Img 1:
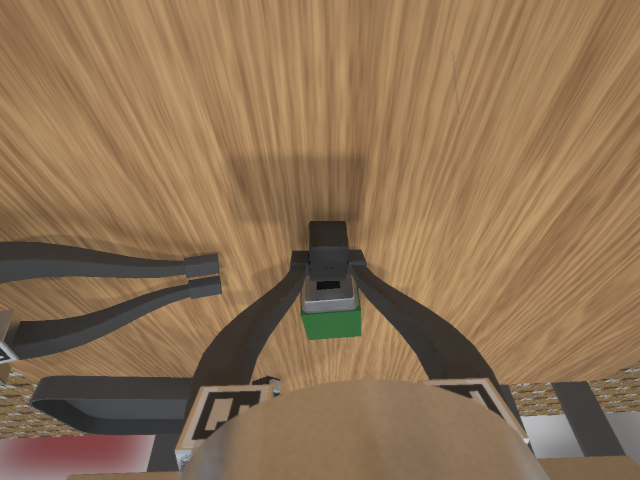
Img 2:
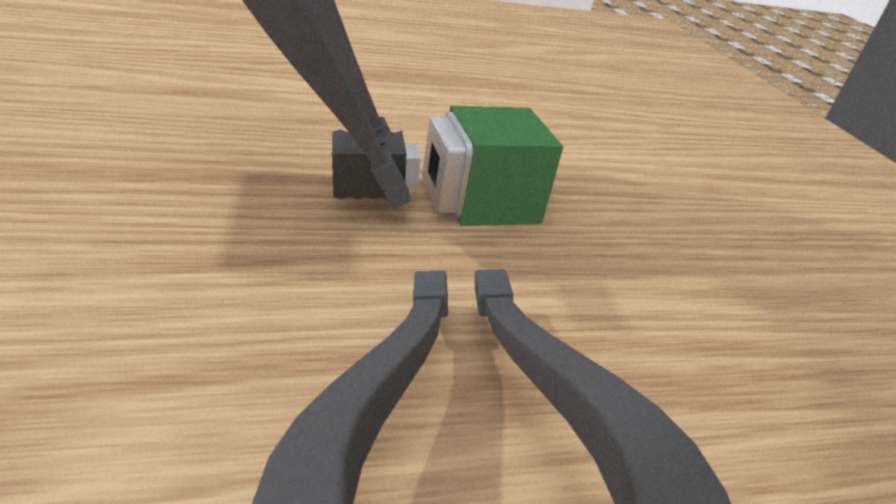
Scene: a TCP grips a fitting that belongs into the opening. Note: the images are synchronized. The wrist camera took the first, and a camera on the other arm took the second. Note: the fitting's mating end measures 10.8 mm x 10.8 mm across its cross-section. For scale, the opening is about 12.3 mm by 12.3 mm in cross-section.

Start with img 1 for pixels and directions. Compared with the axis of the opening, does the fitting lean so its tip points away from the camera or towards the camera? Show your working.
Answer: If it were straight, the fitting would be seen about 34° from end-on
It's seen about 38° from end-on
Its rear end leans 38 - 34 = 4° away from the camera, so its tip points towards the camera
So: Towards
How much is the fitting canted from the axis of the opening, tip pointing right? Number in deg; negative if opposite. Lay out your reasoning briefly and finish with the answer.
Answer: Tip at [327, 273]
30 mm back along its center line: [328, 234]
If it were straight, that would be at [321, 237]
The difference has a component of 7.5 px right
At about 2.14 px/mm, that's 7.5 / 2.14 = 3.5 mm
Its rear end leans asin(3.5 / 30) = 7° that way, so its tip points left
So: -7
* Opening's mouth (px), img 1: [327, 279]
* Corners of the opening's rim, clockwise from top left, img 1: [316, 270], [338, 268], [339, 287], [317, 289]
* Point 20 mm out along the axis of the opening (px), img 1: [324, 257]
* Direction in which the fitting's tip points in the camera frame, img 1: [-0.01, 0.69, 0.73]
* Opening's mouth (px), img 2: [433, 164]
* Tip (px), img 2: [418, 164]
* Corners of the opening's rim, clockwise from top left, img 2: [431, 141], [439, 157], [435, 188], [427, 171]
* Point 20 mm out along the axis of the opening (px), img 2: [379, 164]
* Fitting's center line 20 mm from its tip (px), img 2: [362, 164]
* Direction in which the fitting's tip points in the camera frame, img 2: [0.99, -0.02, 0.16]
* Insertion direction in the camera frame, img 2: [0.96, -0.04, 0.29]
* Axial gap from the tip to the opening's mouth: 5.7 mm
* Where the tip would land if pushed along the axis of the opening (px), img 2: [433, 164]
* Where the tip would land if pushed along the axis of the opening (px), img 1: [327, 279]
